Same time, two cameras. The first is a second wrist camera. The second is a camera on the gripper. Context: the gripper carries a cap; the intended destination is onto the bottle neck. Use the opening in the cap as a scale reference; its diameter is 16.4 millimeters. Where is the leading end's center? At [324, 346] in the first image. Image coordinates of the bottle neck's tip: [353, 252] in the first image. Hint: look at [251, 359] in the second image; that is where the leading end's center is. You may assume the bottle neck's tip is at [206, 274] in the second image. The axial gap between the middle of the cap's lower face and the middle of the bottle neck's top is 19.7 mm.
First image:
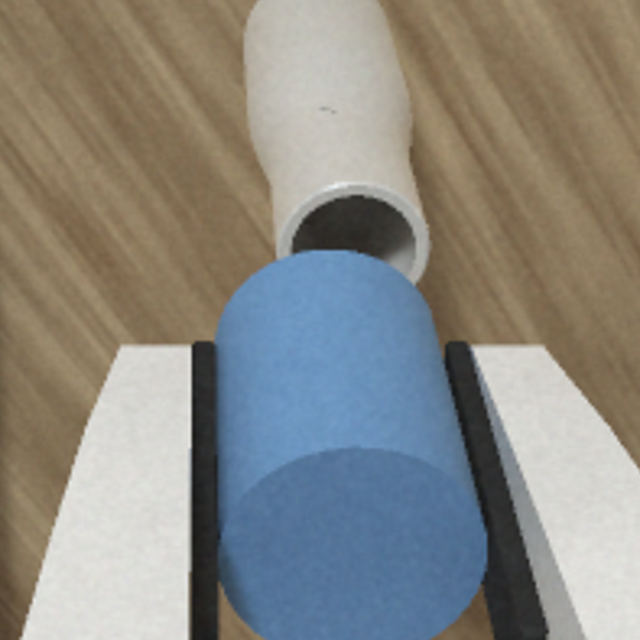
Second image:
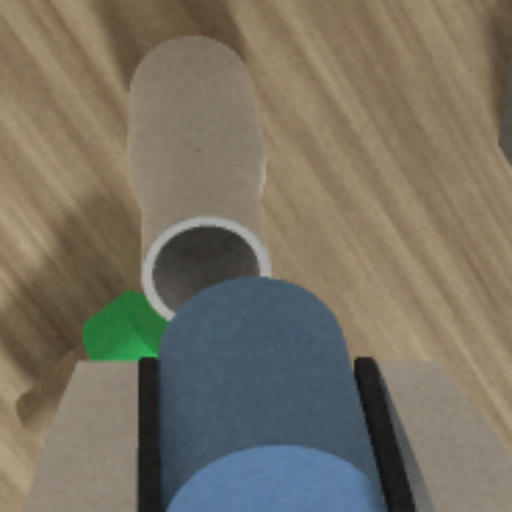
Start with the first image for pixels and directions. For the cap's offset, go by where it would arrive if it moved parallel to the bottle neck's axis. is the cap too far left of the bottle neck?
yes
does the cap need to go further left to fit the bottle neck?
no
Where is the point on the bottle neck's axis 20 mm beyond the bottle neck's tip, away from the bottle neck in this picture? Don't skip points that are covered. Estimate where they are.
[370, 351]
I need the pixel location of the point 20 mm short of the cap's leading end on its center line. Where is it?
[340, 469]
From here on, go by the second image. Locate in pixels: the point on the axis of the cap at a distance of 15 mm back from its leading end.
[261, 435]
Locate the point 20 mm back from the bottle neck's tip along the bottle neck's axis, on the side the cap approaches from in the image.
[212, 358]
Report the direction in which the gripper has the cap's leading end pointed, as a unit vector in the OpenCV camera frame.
[0.00, -0.51, 0.86]
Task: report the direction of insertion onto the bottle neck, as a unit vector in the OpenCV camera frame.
[0.00, -0.51, 0.86]
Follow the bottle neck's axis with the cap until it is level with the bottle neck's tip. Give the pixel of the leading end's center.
[241, 277]
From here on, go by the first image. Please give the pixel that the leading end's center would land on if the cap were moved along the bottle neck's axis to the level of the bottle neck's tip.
[312, 249]
